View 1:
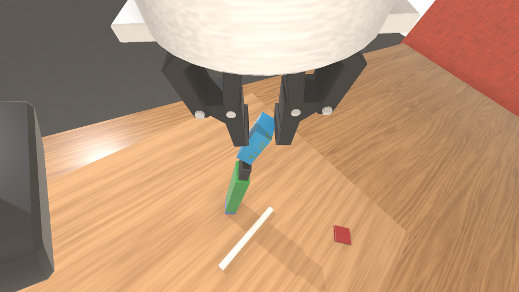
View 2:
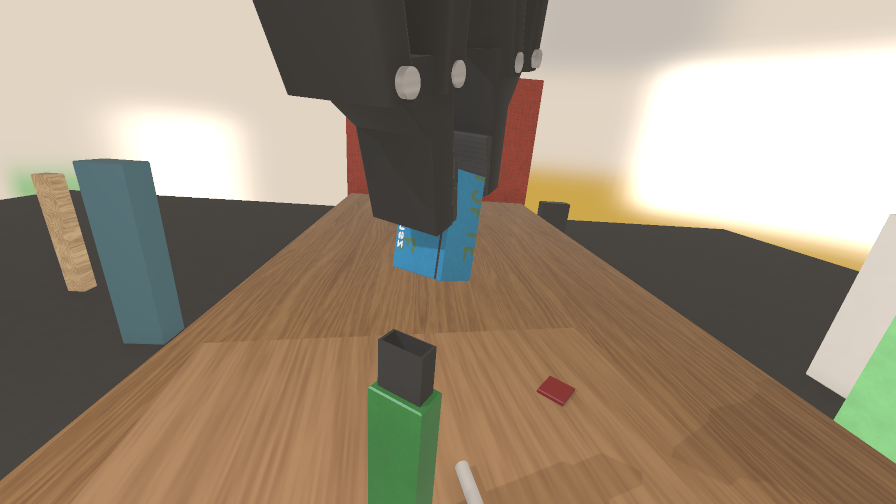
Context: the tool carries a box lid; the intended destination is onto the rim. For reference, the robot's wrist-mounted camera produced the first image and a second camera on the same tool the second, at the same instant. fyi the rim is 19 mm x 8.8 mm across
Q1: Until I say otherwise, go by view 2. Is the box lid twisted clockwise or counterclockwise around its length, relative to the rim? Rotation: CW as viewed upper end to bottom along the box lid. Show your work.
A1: Across its bottom, its midline runs from [414, 273] to [443, 273]
Matched to the rim, that would run from [419, 274] to [439, 272]
So it's rolled about 18° clockwise
Final answer: clockwise
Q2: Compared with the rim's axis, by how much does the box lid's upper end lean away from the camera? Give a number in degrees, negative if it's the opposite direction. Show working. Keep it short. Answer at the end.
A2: If it were straight, the box lid would be seen about 67° from end-on
It's seen about 82° from end-on
Its upper end leans 82 - 67 = 15° away from the camera, so its bottom points toward the camera
Final answer: 15
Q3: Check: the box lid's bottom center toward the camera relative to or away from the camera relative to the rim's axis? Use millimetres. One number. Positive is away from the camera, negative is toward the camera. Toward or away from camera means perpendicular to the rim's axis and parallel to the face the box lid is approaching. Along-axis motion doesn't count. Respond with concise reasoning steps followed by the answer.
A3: View 2: bottom at [429, 273], rim at [407, 342]
View 1: bottom at [247, 151], rim at [246, 160]
Let g be the gap along the axis, d the offset away from view 2's camera, and s the offset to the right in view 2
s ≈ 5.9 mm
In view 2 it looks 19.7 mm out along the axis: 0.83 g + 0.56 d - 0.02 s = 19.7
In view 1 it looks -2.2 mm across the axis (right is positive): 0.64 d + 0.77 s = -2.2
Solving: g = 31.0 mm, d = -10.5 mm
Final answer: -10.5
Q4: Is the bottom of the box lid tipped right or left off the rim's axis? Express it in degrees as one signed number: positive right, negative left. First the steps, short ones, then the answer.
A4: Bottom at [429, 273]
10 mm back along its center line: [434, 239]
If it were straight, that would be at [431, 240]
The difference has a component of 2.8 px right
At about 3.5 px/mm, that's 2.8 / 3.5 = 0.8 mm
Its upper end leans asin(0.8 / 10) = 5° that way, so its bottom points left
Final answer: -5
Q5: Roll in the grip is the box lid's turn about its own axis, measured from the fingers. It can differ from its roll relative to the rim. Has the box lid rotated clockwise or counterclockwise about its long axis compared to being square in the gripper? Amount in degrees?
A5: clockwise, 16°
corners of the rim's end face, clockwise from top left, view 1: [242, 151], [251, 152], [251, 170], [241, 169]
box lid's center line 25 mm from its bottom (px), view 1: [263, 129]
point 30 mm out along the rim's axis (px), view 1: [253, 141]
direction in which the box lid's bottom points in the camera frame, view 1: [-0.46, 0.57, 0.68]
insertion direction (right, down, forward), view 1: [-0.22, 0.56, 0.80]
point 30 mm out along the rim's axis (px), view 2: [410, 263]
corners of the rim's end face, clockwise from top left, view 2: [378, 339], [393, 328], [436, 346], [422, 359]
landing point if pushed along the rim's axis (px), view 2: [423, 362]
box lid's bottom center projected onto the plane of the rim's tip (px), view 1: [240, 171]
